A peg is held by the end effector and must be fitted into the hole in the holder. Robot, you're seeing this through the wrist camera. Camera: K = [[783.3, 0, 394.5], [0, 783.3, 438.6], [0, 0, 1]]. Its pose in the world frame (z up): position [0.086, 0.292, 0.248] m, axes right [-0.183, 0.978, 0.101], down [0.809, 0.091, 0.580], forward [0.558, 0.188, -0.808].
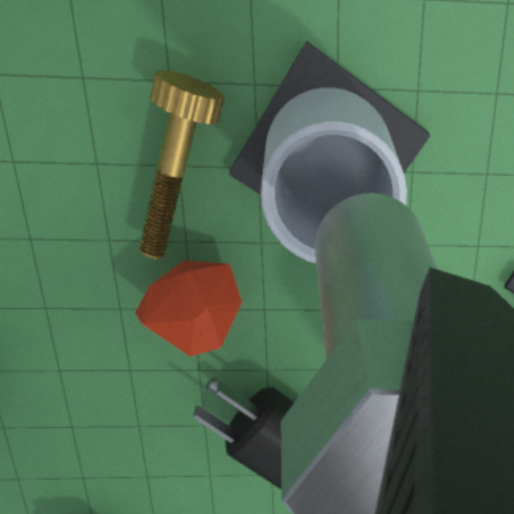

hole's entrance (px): (334, 198)
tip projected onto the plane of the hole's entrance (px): (361, 206)
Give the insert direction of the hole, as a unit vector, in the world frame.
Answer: [0.00, 0.00, -1.00]
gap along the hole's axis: 26.1 mm
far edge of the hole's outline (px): (344, 253)
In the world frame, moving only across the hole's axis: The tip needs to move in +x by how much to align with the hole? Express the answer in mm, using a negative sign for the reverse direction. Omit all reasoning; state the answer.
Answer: -1.2
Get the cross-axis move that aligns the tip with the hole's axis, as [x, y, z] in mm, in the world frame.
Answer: [-1.2, -7.4, 0.0]
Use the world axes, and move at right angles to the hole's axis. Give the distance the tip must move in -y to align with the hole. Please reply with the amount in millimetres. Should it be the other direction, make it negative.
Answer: 7.4
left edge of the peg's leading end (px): (323, 251)
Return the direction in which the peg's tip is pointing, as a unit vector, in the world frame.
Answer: [0.00, -0.02, -1.00]
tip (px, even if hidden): (369, 244)
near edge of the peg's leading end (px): (362, 199)
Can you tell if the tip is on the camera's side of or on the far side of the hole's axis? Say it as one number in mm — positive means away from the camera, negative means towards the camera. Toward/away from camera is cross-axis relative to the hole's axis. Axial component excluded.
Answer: 3.3
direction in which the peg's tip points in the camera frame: [-0.12, -0.58, 0.80]
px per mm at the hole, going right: 3.8
